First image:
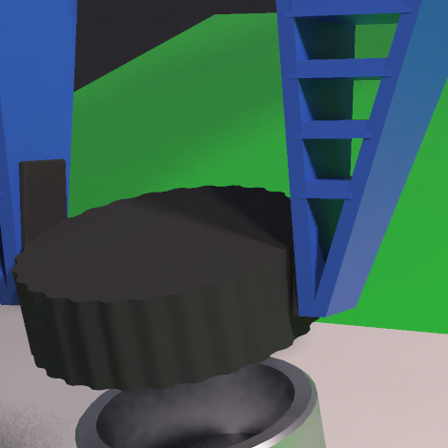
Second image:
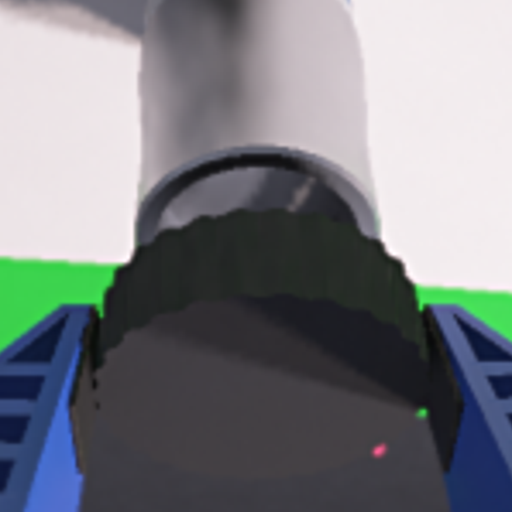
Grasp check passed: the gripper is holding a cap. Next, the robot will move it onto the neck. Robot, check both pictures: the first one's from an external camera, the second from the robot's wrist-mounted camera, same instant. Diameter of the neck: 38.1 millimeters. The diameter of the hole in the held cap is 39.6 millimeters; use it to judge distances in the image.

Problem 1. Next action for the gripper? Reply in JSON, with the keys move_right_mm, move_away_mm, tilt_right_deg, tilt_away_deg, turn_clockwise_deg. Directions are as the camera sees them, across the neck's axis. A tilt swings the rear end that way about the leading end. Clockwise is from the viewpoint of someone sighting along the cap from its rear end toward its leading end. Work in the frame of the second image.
{"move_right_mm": 0.0, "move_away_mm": -0.1, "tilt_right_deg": 0, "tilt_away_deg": 0, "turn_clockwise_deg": 0}
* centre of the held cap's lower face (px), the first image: (179, 321)
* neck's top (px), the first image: (196, 406)
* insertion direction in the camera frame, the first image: [0.12, 0.93, 0.36]
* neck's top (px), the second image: (257, 243)
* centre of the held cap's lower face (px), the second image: (260, 320)
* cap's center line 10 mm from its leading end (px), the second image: (262, 378)
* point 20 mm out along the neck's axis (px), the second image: (261, 349)
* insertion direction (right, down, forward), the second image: [0.00, -0.78, 0.63]
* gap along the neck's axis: 14.9 mm
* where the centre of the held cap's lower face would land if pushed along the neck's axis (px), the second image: (257, 244)
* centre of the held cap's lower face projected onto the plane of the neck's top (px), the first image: (195, 406)
